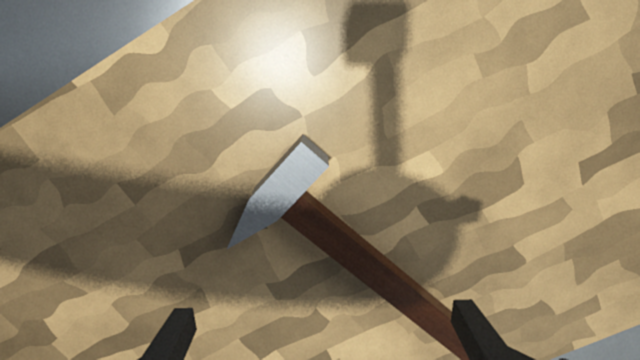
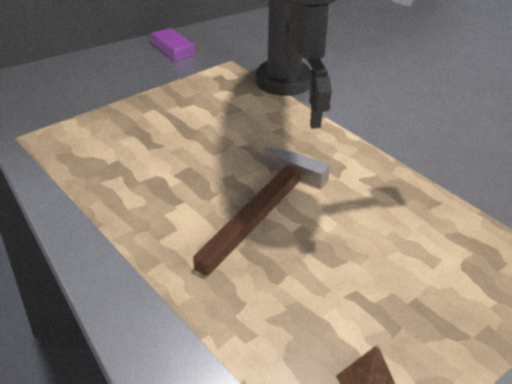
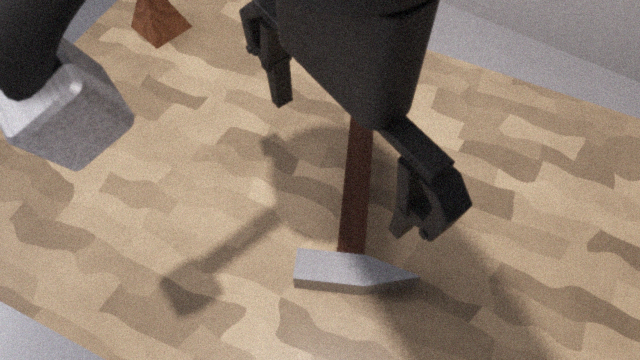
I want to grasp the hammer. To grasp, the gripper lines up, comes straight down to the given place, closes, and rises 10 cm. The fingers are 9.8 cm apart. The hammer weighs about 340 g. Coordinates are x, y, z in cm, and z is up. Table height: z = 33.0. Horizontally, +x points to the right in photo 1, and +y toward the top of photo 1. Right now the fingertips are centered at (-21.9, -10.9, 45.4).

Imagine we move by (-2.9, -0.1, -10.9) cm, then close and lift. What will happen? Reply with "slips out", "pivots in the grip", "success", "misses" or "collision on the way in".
success

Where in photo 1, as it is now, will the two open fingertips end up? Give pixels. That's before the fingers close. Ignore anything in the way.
(204, 205) and (350, 200)

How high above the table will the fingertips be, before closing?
1.5 cm

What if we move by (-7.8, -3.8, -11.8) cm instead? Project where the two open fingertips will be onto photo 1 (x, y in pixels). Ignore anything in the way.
(145, 247) and (279, 243)

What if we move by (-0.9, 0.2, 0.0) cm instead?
(170, 314) and (428, 306)

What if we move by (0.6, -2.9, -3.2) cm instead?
(234, 321) and (432, 315)

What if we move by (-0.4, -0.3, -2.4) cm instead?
(203, 286) and (421, 280)
